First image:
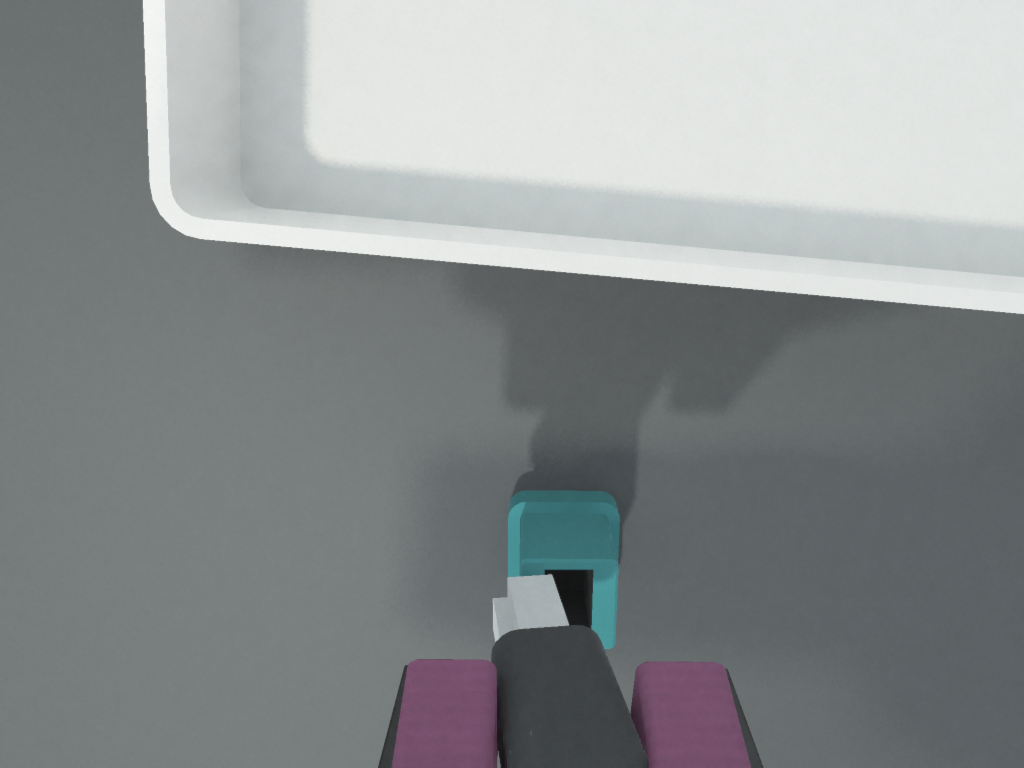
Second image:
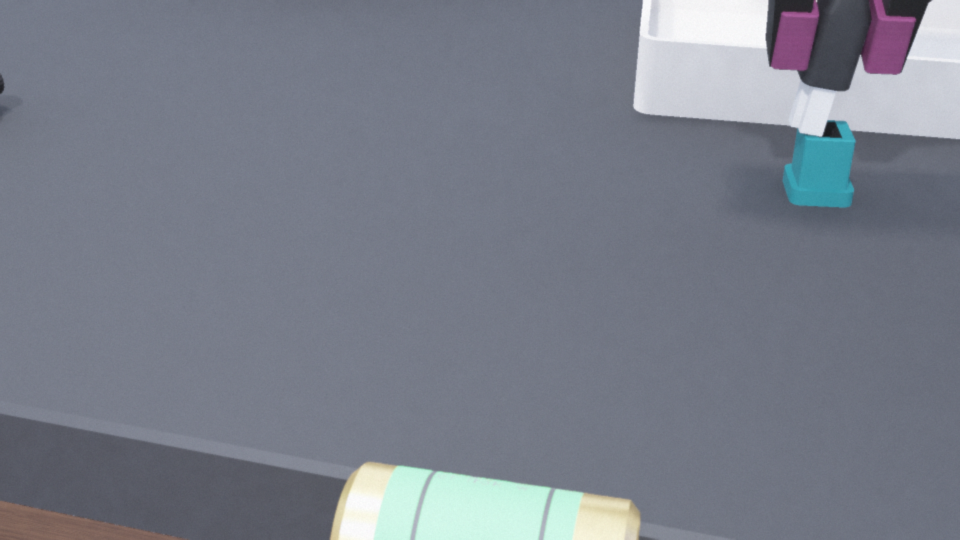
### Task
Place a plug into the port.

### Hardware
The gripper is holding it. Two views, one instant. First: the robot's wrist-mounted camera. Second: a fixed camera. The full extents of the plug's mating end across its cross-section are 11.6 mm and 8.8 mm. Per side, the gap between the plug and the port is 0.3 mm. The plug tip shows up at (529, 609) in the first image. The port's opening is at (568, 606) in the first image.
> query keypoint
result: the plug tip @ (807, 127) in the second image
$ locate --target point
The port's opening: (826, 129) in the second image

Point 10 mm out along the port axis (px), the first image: (572, 645)
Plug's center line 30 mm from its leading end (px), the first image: (567, 756)
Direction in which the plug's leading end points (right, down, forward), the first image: [-0.12, -0.27, 0.95]
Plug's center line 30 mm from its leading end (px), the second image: (837, 32)
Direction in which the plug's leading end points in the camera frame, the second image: [-0.17, 0.85, 0.50]
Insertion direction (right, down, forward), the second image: [-0.03, 0.87, 0.49]
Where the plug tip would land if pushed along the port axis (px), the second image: (807, 128)
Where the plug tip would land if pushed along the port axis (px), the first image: (529, 607)

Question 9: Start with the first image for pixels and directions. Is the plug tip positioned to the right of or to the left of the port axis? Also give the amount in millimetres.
Left, 5.8 mm

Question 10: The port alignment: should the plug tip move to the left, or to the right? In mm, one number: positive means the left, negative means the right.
-5.8

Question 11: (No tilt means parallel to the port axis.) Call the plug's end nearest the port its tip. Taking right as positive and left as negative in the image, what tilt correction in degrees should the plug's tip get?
8°

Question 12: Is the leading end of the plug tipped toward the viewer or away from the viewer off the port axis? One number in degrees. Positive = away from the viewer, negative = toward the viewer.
-1

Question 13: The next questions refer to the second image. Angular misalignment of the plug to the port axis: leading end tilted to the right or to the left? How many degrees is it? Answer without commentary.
Left, 8 deg

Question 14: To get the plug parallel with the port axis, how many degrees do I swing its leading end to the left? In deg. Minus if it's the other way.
-8
